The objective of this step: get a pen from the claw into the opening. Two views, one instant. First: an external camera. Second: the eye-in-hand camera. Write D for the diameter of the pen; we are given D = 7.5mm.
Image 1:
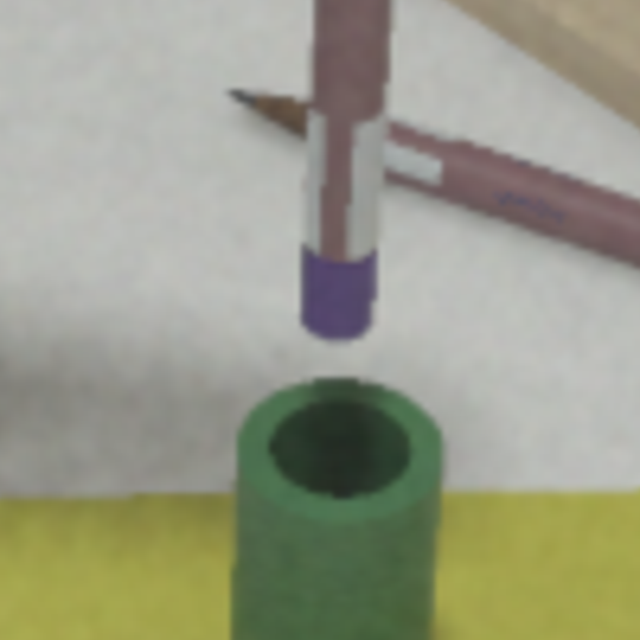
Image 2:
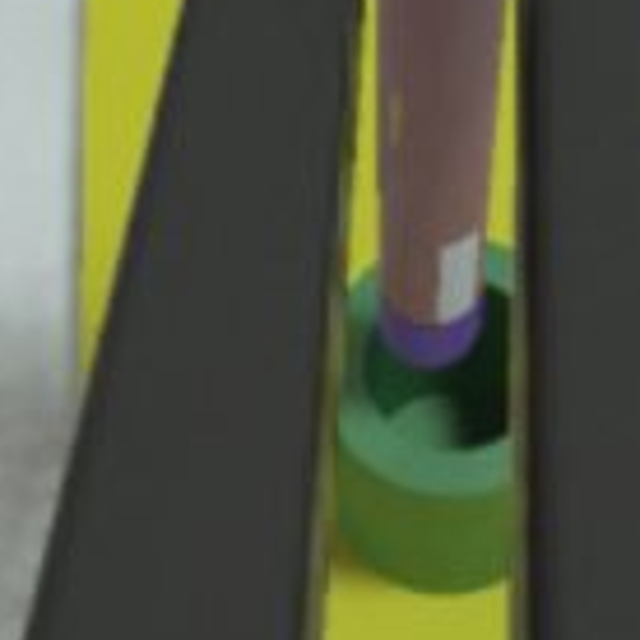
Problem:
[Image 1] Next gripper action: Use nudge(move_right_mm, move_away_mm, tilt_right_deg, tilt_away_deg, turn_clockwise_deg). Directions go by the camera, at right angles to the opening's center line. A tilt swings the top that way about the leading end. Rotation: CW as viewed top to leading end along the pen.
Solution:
nudge(1.1, -2.1, 0, 0, 0)
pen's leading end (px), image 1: [336, 324]
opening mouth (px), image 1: [340, 448]
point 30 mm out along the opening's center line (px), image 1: [353, 220]
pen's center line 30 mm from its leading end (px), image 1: [349, 87]
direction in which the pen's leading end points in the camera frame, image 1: [-0.03, 0.66, 0.75]
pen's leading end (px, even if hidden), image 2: [428, 321]
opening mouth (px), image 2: [454, 363]
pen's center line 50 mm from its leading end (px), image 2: [438, 76]
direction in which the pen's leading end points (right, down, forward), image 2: [-0.10, 0.41, 0.91]
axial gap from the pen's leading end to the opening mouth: 14.6 mm
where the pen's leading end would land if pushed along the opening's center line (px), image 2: [427, 375]
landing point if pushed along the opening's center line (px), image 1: [330, 433]
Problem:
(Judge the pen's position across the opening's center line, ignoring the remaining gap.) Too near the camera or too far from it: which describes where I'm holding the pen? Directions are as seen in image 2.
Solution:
Too near the camera.
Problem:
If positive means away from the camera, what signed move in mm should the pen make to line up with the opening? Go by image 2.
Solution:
+1.1 mm
